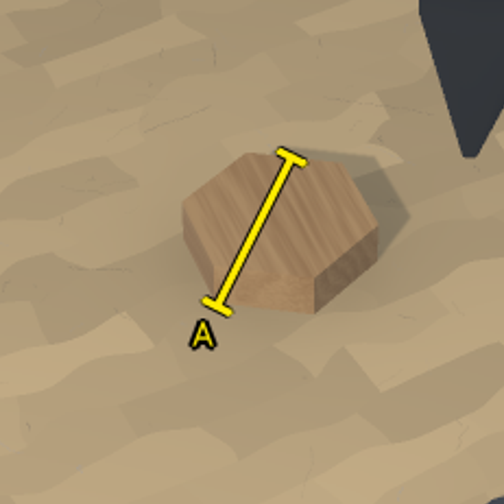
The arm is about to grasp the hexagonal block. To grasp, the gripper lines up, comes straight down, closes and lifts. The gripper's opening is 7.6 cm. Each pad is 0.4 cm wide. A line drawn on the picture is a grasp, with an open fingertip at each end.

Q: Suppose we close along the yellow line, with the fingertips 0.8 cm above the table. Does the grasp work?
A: Yes.
